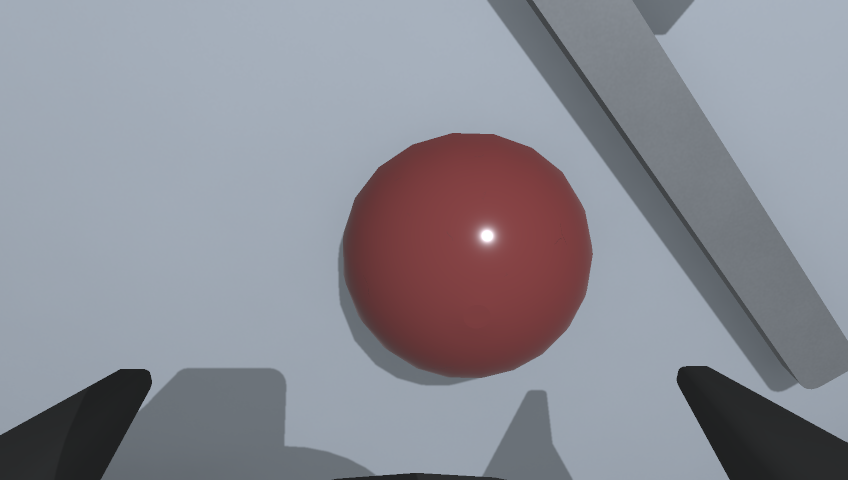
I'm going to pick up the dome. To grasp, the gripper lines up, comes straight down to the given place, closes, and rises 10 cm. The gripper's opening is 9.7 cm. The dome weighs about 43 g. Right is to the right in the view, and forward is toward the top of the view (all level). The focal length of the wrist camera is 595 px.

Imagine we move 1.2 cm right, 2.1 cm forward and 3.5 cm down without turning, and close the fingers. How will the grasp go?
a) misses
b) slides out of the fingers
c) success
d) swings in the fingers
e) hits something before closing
b
